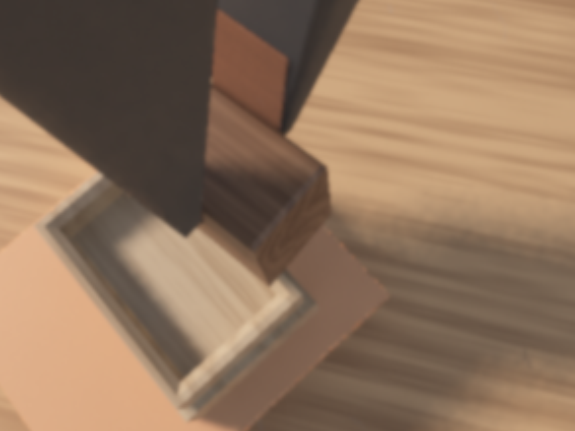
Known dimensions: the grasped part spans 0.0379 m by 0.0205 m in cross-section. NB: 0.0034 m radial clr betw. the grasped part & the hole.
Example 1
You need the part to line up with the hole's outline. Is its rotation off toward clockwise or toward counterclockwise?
It's off toward counterclockwise.
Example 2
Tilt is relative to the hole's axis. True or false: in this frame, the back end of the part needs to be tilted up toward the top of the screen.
False
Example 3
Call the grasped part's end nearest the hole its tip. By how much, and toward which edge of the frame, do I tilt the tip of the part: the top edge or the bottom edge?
5° toward the top edge
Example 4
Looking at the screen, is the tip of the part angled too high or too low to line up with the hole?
Too low
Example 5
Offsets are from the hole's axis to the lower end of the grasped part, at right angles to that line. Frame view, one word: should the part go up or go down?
down
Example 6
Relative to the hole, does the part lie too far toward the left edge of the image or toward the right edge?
It lies too far toward the right edge.
